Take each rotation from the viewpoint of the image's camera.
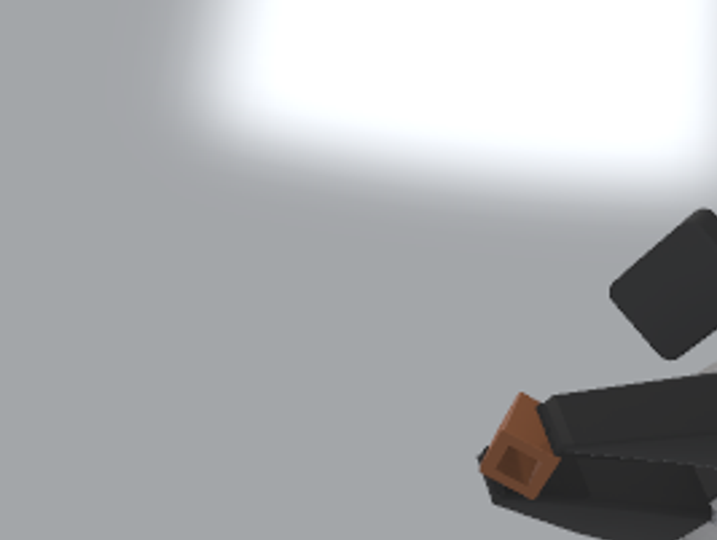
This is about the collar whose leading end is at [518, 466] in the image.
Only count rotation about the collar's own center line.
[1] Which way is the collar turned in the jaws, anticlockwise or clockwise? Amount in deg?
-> 17° anticlockwise

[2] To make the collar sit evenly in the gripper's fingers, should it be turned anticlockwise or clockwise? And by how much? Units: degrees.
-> 17° clockwise
